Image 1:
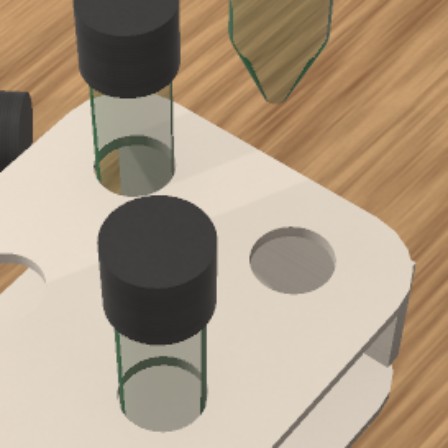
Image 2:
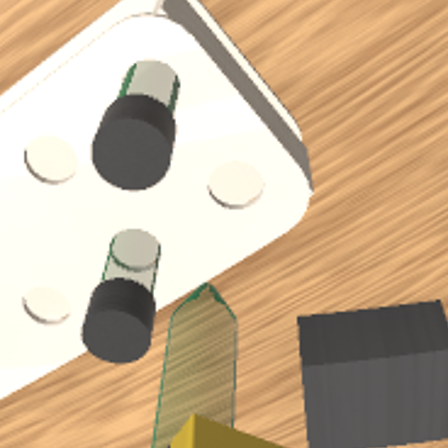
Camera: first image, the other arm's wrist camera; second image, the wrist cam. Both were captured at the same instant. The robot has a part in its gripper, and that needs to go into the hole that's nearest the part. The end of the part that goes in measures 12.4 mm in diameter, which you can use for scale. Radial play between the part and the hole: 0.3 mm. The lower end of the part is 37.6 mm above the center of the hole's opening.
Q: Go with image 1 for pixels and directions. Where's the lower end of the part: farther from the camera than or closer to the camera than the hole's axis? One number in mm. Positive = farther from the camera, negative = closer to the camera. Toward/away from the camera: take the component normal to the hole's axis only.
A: -3.8
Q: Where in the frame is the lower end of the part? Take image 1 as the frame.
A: x=275, y=95
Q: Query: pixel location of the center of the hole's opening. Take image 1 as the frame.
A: x=292, y=260
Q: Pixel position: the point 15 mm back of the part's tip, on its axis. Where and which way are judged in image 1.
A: x=280, y=5
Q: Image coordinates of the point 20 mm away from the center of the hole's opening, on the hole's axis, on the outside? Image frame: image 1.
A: x=300, y=169
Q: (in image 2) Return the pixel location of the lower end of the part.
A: x=207, y=288
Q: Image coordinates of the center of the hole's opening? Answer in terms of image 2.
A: x=235, y=185
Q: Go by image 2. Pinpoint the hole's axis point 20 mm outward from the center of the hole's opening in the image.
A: x=234, y=231
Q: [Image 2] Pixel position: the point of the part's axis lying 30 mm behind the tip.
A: x=197, y=397
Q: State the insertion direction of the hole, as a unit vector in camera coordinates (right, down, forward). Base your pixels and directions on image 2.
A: [0.03, -0.34, 0.94]
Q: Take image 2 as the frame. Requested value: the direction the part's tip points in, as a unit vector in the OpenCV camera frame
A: [0.04, -0.36, 0.93]
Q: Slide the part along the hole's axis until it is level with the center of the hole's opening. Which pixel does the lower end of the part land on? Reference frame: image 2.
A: x=214, y=194
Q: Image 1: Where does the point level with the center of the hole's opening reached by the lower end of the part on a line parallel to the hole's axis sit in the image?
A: x=264, y=278
